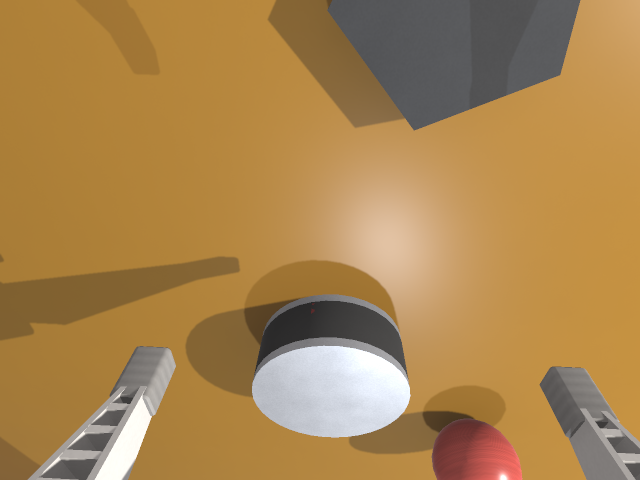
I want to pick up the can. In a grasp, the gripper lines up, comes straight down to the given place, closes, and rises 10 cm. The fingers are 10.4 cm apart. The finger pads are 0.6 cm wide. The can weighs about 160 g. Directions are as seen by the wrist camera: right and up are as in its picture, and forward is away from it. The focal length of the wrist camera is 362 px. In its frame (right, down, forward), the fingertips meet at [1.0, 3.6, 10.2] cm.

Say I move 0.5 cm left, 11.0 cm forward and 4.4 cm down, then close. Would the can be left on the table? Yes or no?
No

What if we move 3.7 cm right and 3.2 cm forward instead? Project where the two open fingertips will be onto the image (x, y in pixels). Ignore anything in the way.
[306, 329] and [588, 342]

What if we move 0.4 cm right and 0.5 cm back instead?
[182, 363] and [571, 382]

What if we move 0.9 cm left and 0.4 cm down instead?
[141, 371] and [510, 390]

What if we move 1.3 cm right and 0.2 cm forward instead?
[222, 354] and [585, 372]

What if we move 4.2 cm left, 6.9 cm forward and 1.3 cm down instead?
[143, 338] and [362, 349]

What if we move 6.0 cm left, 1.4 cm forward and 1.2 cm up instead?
[4, 307] and [325, 322]

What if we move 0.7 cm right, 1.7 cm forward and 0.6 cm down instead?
[215, 357] and [531, 372]
